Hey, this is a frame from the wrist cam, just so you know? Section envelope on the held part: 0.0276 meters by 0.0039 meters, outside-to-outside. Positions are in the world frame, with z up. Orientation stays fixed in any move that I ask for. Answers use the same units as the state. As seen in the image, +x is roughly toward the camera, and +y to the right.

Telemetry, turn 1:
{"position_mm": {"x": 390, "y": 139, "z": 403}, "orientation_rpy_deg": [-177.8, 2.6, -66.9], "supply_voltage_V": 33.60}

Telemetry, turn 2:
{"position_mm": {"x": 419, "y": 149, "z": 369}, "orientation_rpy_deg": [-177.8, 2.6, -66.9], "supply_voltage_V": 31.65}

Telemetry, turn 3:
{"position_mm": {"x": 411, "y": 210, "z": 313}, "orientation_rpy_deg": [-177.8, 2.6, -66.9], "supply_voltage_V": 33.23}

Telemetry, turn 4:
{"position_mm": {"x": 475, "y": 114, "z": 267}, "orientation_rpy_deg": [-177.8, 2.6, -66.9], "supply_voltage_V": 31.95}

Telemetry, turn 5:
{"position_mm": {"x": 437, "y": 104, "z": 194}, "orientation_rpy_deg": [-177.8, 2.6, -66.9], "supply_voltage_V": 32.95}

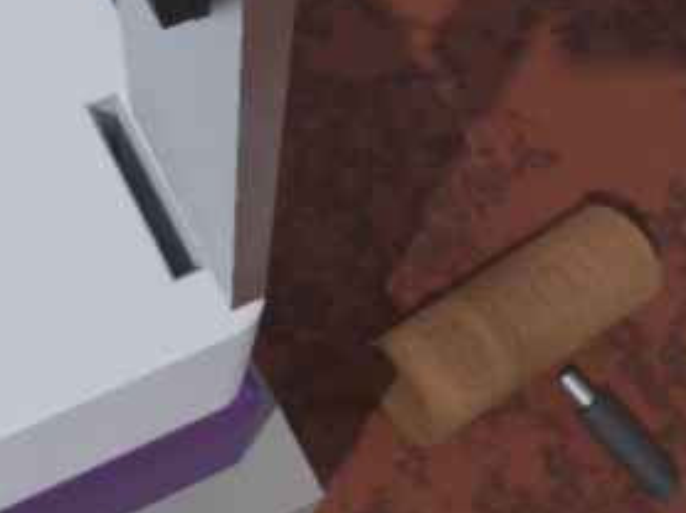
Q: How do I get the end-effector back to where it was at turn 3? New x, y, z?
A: {"x": 411, "y": 210, "z": 313}

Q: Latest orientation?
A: [-177.8, 2.6, -66.9]

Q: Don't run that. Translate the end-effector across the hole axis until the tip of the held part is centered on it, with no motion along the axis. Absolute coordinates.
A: {"x": 426, "y": 98, "z": 194}
